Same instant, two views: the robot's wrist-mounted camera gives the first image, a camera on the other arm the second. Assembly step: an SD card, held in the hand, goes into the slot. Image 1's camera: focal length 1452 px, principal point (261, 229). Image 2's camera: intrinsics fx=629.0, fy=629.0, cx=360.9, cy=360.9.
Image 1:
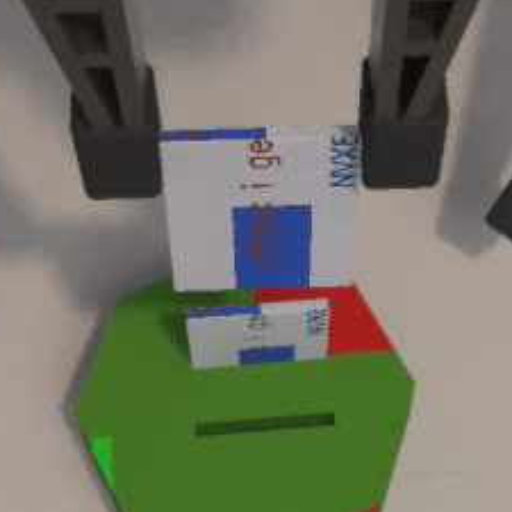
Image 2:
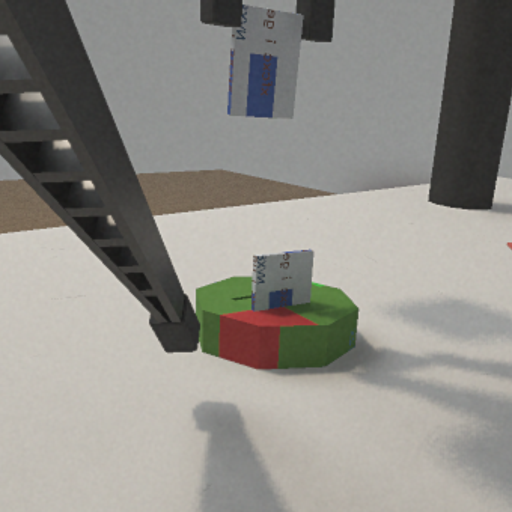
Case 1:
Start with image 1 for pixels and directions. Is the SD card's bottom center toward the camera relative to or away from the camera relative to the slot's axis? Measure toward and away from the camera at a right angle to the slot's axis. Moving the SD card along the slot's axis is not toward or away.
toward
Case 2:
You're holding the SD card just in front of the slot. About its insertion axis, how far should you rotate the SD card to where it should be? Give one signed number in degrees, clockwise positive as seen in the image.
-3°
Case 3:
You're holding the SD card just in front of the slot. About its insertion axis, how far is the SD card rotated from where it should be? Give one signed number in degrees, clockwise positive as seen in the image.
+3°
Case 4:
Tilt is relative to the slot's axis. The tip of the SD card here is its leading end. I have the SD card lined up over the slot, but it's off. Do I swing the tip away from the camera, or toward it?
Away from the camera.
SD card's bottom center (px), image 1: (262, 282)
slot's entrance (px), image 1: (265, 424)
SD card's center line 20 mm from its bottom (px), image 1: (261, 194)
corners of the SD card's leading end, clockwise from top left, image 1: (175, 278), (350, 273), (351, 286), (175, 291)
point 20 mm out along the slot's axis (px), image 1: (263, 377)
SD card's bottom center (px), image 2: (261, 116)
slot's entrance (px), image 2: (261, 295)
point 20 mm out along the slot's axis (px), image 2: (263, 241)
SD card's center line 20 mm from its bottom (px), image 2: (266, 51)
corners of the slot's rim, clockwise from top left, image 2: (230, 298), (286, 290), (290, 292), (234, 300)
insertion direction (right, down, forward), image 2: [-0.10, 0.91, 0.39]
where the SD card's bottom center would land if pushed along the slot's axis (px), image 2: (254, 292)
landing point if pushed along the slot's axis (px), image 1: (269, 446)
